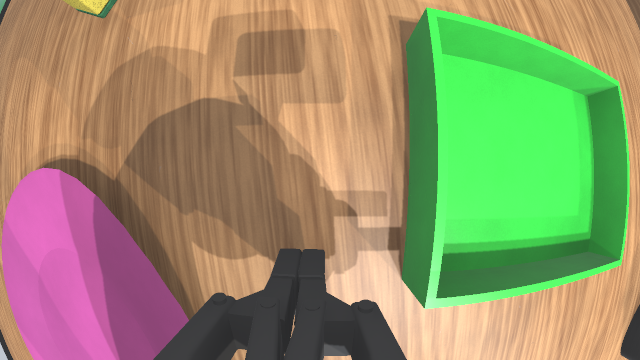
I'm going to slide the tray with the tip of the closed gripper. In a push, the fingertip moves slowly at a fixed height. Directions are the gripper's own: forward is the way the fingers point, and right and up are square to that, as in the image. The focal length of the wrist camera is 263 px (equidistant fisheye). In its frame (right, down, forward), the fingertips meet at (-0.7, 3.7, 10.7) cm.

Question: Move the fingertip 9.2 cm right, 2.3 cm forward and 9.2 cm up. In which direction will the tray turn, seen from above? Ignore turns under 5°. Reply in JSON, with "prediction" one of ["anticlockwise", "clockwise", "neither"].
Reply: {"prediction": "clockwise"}

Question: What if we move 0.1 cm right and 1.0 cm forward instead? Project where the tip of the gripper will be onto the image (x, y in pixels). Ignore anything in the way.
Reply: (307, 256)
